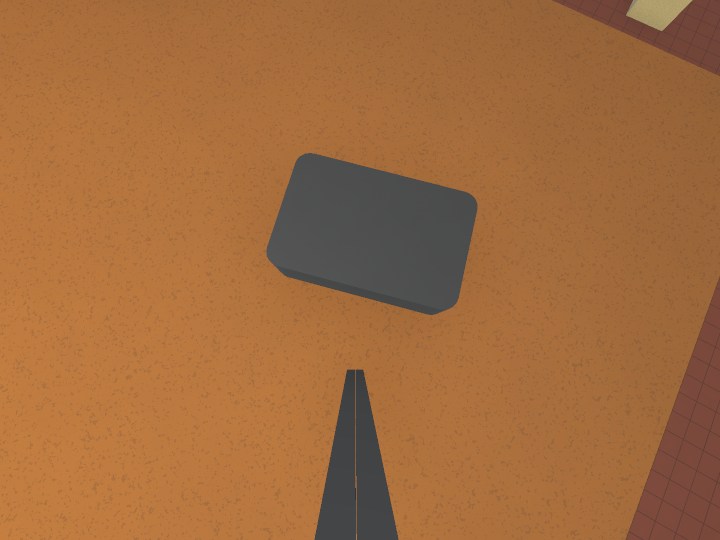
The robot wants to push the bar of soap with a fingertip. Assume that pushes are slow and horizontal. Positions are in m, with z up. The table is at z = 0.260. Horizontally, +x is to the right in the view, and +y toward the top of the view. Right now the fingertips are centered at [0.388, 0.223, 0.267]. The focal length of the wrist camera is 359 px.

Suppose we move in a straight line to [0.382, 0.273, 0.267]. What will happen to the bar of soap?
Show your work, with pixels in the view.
The push goes from [355, 380] to [342, 264].
In the view, it goes mostly up.
The center of mass is at [372, 236].
The push's line passes left of the center of mass.
Pushing up, left of the center of mass, turns it clockwise.
Answer: It slides, and turns clockwise by about 15° (seen from above).

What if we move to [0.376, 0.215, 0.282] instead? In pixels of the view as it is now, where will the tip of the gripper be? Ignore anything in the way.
[322, 409]
